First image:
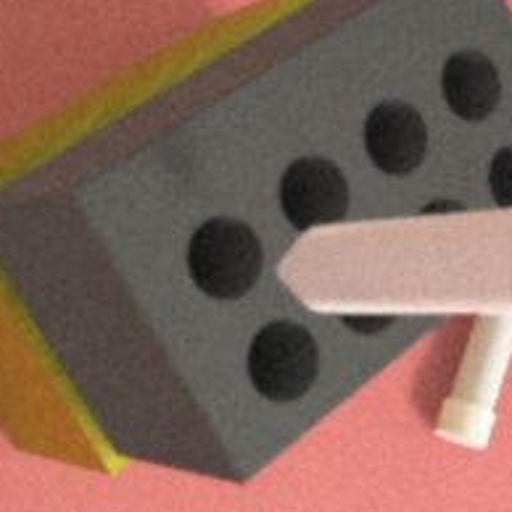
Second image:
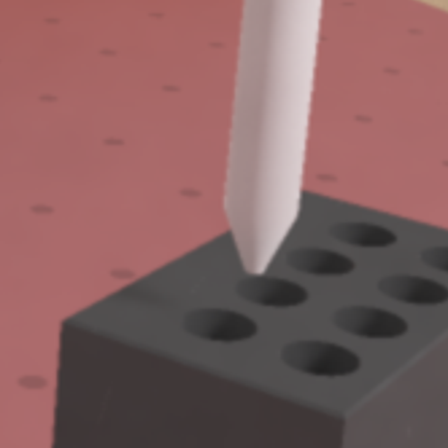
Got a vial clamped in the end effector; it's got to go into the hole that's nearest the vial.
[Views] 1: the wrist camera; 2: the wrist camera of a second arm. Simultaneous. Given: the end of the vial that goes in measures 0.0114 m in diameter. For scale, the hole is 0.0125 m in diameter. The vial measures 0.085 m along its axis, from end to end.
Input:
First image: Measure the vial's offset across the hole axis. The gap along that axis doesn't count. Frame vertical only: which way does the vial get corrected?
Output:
Toward the top

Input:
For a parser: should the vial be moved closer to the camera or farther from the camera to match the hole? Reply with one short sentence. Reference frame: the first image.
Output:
It should be moved closer to the camera.

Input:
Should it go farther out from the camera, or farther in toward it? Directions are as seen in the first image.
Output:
Farther in toward the camera, 4 mm.
